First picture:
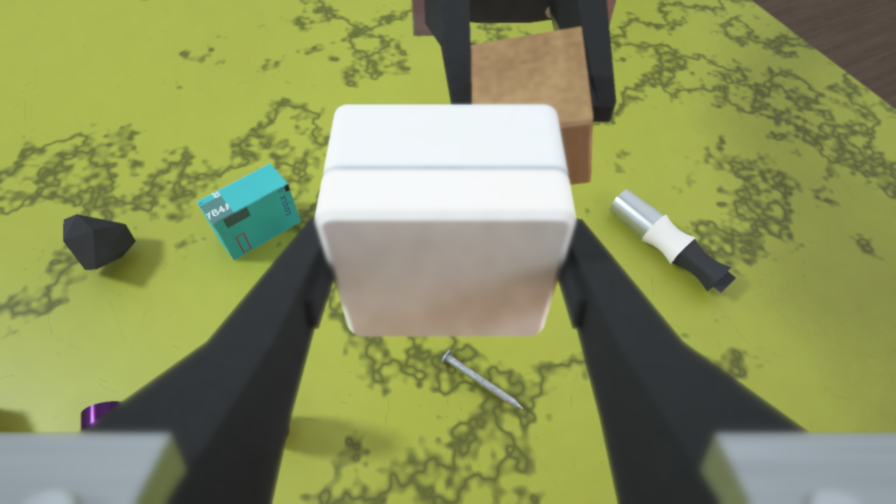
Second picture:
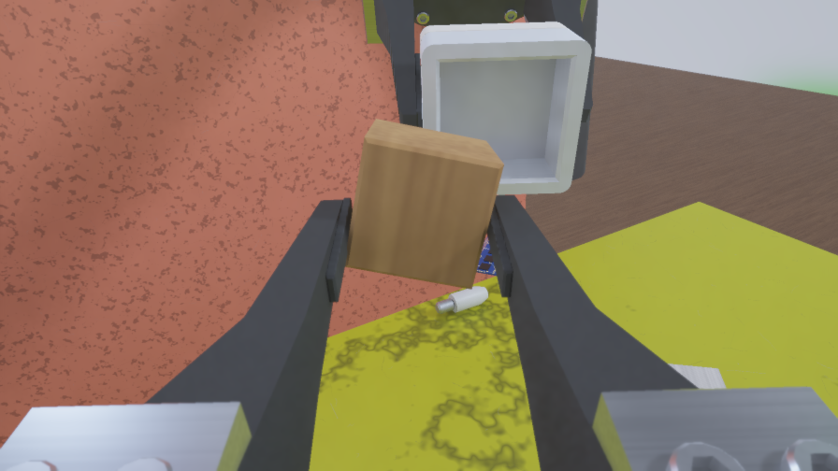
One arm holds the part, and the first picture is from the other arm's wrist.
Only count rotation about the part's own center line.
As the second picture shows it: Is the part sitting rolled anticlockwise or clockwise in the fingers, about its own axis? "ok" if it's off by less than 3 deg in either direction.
clockwise
